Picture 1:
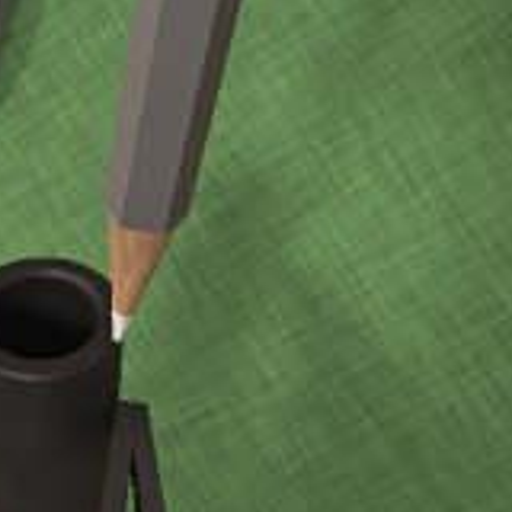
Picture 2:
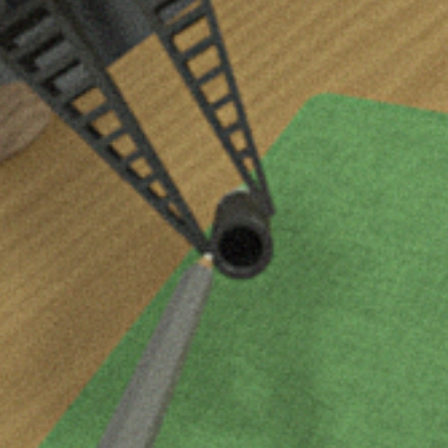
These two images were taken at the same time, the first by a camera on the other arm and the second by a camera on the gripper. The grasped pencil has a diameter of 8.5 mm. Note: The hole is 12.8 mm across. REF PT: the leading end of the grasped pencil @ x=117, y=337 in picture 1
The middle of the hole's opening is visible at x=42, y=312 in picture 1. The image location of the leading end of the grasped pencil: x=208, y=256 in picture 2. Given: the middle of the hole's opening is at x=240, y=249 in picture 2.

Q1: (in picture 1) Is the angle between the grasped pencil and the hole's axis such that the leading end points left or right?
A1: left

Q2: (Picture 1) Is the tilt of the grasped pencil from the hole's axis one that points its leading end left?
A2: yes

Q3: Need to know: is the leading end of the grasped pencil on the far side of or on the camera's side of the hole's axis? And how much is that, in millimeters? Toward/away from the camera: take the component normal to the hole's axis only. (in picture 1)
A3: 4 mm to the camera's side

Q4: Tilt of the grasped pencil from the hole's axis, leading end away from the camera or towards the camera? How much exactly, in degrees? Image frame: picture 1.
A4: 1° away
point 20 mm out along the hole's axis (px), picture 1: x=41, y=177
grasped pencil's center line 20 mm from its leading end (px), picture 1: x=145, y=204
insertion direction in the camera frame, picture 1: [-0.10, 0.76, 0.65]
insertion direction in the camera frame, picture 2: [0.01, -0.33, 0.94]
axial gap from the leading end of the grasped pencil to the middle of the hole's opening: 1 mm
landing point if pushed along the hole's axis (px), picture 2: x=208, y=255
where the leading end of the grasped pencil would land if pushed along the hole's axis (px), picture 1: x=117, y=341

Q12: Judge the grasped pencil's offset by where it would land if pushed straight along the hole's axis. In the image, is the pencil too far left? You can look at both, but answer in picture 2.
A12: Yes

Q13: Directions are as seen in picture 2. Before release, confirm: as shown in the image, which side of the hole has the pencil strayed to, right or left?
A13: Left
